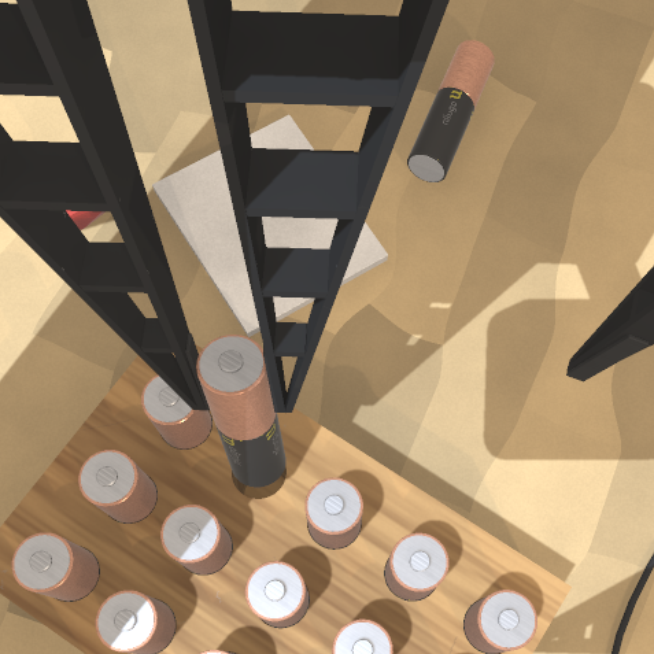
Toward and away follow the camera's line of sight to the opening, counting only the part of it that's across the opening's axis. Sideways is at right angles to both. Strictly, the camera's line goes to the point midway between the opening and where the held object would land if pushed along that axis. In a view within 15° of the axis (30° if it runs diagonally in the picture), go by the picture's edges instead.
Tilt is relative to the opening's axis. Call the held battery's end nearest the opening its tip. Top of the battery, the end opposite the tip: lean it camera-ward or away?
Camera-ward
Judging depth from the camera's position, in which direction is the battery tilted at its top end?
Away from the camera's position
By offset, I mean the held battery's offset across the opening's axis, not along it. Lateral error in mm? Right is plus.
1 mm
